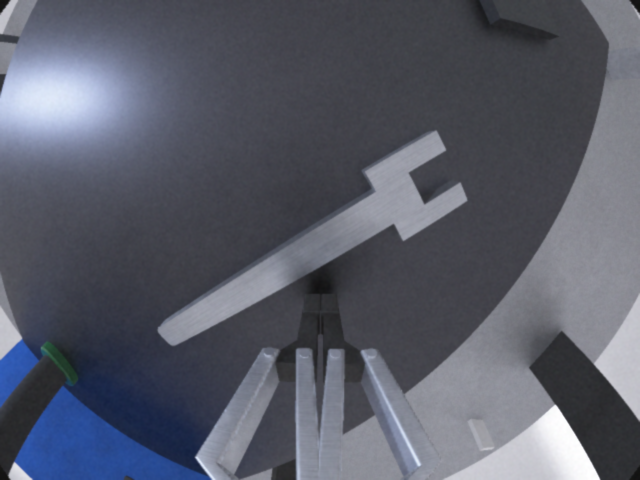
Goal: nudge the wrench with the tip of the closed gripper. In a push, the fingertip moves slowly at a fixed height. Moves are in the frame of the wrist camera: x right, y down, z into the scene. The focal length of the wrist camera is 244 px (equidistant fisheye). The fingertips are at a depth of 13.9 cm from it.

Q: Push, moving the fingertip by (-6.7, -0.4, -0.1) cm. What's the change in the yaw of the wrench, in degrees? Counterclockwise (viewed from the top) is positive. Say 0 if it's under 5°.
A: -13
